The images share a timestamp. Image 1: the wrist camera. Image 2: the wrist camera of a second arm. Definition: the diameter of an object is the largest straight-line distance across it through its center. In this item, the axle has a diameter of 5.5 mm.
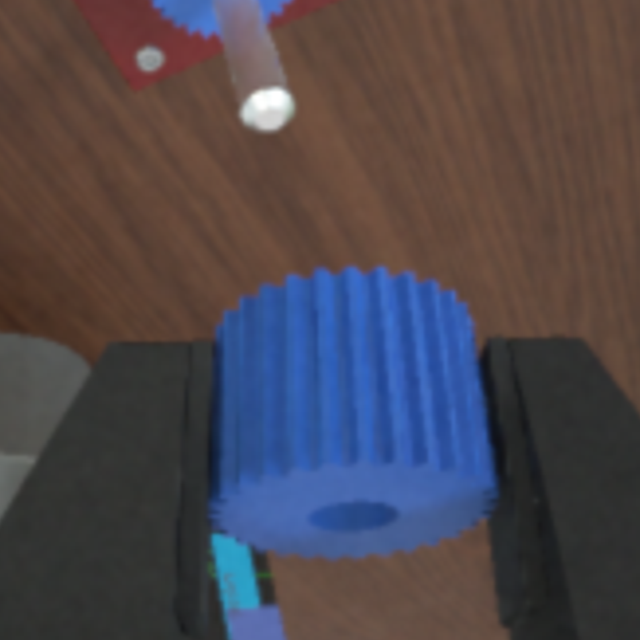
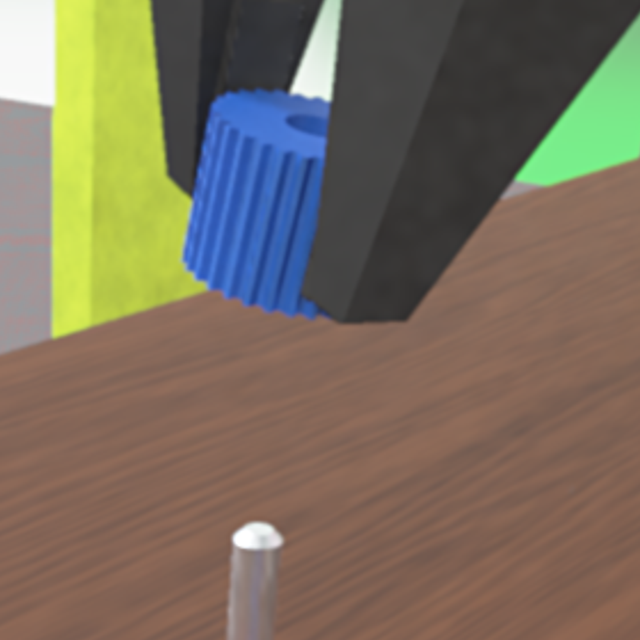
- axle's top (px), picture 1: (270, 118)
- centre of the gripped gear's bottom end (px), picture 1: (343, 342)
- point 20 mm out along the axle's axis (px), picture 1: (314, 263)
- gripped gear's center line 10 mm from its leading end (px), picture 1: (350, 452)
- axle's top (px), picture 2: (258, 529)
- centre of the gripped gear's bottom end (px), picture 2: (281, 275)
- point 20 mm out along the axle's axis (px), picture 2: (271, 354)
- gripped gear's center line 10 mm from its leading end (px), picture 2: (305, 180)
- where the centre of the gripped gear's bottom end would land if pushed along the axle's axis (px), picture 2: (262, 525)
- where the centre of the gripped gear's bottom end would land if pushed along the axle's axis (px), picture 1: (276, 124)
